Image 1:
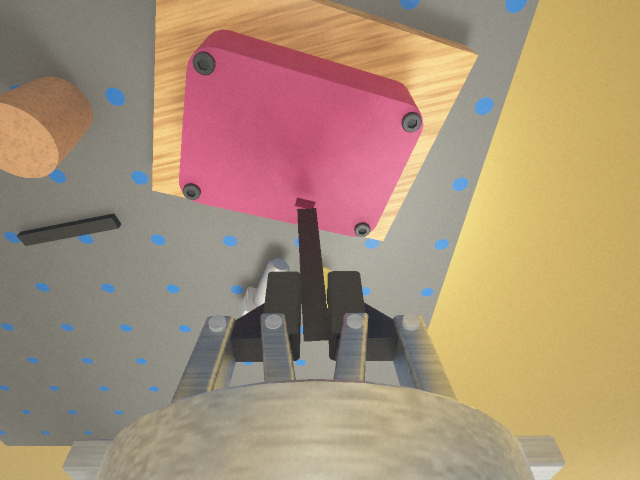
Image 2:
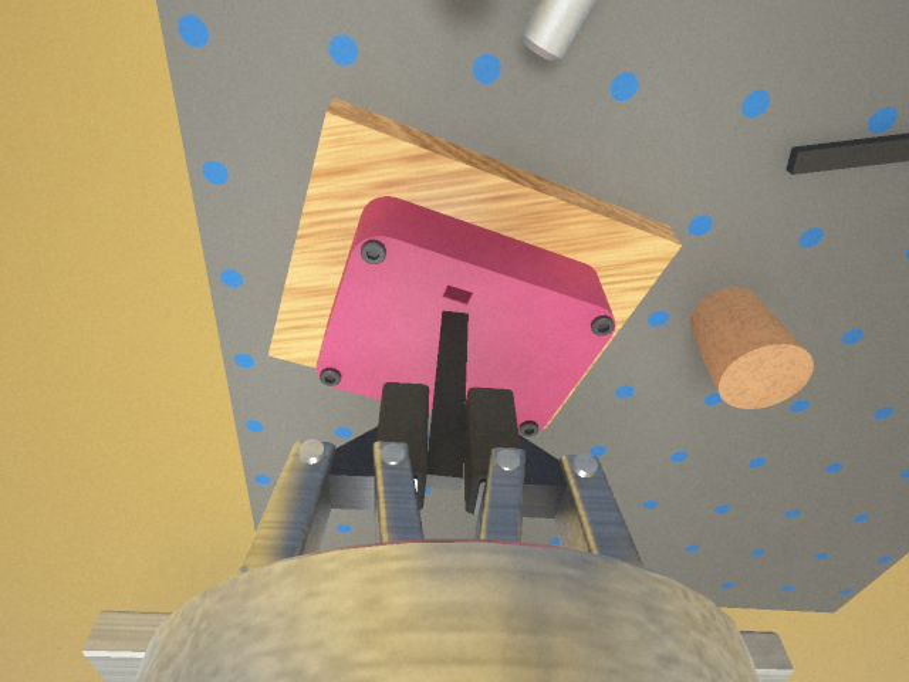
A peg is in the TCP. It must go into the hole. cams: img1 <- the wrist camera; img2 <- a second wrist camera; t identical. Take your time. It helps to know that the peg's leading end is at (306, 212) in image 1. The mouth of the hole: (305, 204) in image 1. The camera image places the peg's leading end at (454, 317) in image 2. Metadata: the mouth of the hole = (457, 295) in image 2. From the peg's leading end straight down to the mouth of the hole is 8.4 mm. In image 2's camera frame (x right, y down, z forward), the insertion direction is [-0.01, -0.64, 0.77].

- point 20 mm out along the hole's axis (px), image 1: (304, 234)
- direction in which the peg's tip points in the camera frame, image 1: [-0.07, -0.66, 0.75]
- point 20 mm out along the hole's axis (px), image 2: (459, 338)
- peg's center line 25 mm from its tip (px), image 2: (450, 376)
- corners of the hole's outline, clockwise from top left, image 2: (448, 285), (472, 293), (467, 304), (442, 296)
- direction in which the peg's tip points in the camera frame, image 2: [0.05, -0.60, 0.80]
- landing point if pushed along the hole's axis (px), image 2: (454, 300)
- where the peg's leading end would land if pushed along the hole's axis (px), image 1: (307, 200)

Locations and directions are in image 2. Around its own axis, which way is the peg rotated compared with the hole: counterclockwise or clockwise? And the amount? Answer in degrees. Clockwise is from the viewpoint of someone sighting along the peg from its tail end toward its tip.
16° counterclockwise

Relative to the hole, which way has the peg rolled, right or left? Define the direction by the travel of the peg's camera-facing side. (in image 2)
left

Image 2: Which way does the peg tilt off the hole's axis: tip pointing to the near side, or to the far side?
far side

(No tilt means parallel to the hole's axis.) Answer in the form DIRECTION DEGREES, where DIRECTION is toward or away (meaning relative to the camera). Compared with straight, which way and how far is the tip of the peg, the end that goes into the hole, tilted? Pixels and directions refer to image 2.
away 2

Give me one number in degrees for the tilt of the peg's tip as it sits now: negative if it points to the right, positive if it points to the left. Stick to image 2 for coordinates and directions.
-3°

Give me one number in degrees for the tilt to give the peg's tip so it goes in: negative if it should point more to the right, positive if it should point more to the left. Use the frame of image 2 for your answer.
+3°

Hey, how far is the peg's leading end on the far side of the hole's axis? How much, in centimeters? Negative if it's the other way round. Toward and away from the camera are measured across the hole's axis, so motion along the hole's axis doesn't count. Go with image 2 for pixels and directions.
0.18

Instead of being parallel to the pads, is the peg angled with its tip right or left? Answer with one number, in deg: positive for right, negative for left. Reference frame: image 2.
3

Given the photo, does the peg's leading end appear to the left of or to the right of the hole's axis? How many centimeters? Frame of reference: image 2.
0.11 cm left

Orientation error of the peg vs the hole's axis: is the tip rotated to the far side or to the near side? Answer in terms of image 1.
near side

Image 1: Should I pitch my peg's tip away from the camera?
Yes.
